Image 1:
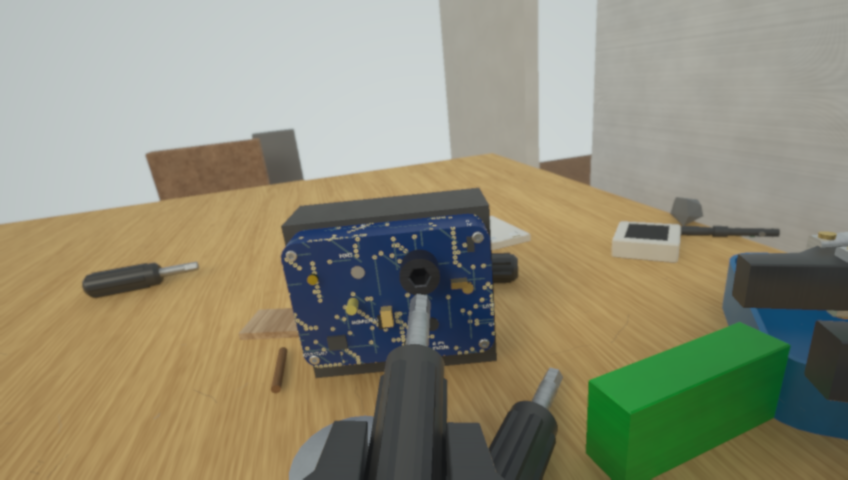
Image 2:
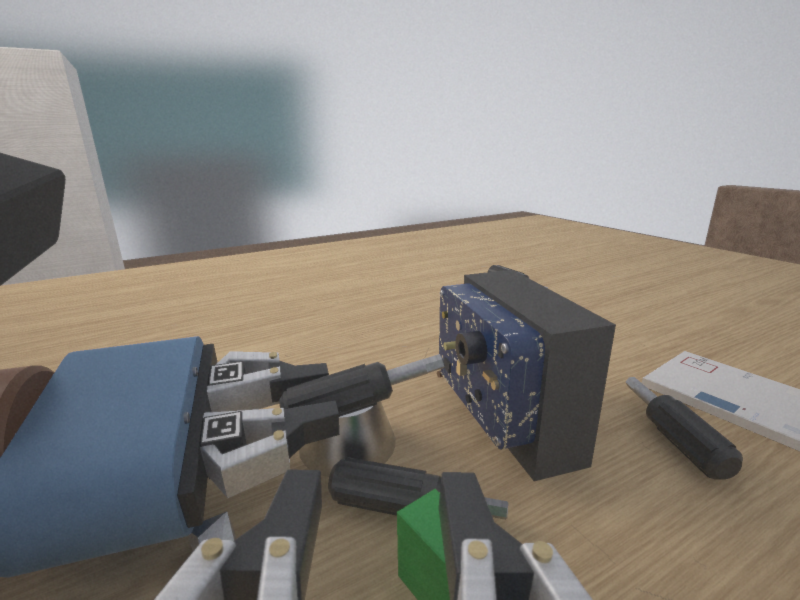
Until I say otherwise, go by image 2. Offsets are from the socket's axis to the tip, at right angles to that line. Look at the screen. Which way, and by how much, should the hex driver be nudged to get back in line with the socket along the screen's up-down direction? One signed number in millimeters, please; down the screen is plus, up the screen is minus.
-5 mm
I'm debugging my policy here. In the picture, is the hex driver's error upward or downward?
Downward
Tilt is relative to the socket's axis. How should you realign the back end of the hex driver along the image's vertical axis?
Tilt it up
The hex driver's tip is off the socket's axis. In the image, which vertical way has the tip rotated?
Up
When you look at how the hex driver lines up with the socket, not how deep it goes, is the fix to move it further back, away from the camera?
No
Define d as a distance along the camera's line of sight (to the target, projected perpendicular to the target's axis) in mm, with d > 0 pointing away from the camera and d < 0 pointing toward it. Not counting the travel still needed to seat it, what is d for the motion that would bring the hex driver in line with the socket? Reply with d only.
-3
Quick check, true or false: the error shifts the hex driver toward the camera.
False
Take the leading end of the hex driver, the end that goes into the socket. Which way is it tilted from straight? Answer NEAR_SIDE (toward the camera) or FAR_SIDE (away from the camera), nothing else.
NEAR_SIDE
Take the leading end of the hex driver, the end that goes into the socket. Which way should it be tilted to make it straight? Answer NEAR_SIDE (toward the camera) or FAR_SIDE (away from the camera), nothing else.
FAR_SIDE
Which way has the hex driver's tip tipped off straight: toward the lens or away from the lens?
Toward the lens, by 11°.
